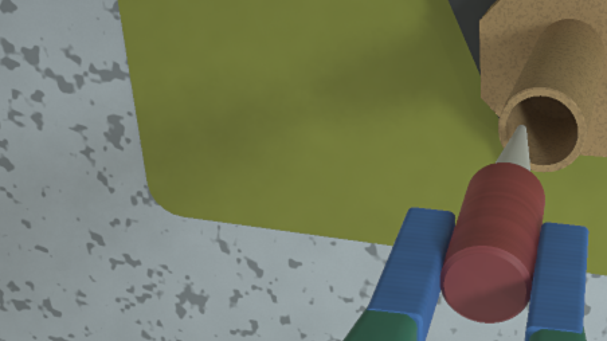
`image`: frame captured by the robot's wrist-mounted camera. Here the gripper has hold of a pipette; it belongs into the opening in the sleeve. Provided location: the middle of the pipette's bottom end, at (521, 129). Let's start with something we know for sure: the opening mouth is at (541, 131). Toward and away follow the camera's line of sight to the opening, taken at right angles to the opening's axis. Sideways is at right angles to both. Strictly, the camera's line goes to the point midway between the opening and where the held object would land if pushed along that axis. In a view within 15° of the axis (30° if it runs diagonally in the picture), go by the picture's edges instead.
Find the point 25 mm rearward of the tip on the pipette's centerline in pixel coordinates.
(511, 174)
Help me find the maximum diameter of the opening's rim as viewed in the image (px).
73
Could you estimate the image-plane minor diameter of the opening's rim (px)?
68
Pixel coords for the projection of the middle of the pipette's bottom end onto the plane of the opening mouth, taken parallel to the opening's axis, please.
(521, 128)
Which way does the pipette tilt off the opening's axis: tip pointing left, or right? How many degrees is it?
4° left
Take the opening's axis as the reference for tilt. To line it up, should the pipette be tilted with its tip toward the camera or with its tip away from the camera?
Tilt it 2° with its tip away from the camera.
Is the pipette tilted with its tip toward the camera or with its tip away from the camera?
It's tilted 2° with its tip toward the camera.
